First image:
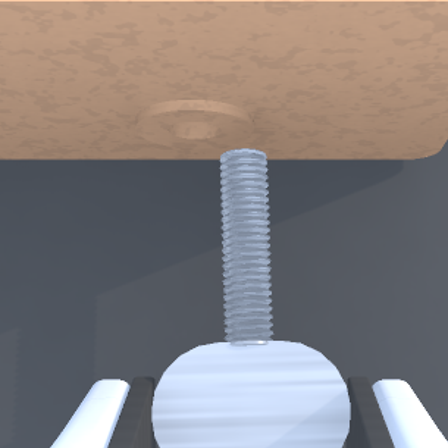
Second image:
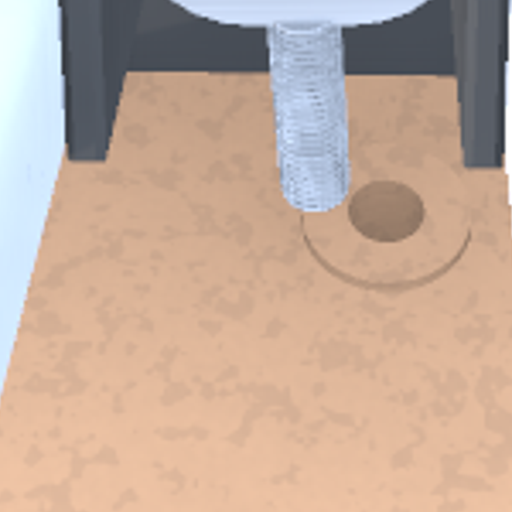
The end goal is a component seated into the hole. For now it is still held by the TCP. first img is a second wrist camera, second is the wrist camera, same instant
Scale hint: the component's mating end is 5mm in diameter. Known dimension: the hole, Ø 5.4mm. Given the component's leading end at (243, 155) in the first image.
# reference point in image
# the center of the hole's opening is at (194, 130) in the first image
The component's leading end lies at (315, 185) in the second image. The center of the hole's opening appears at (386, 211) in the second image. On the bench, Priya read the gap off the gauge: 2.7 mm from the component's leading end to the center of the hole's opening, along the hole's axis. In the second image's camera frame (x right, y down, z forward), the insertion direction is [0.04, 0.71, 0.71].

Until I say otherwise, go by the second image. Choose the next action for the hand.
Move the component 5.0 mm right. Then slide it straight in.
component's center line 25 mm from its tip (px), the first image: (250, 401)
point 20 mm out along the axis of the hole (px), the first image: (191, 323)
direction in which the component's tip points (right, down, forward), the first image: [-0.03, -0.97, 0.24]
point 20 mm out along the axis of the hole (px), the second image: (390, 28)
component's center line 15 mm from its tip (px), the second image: (305, 50)
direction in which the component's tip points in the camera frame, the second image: [0.07, 0.70, 0.72]
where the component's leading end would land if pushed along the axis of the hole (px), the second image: (315, 207)
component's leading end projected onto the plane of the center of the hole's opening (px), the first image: (243, 131)
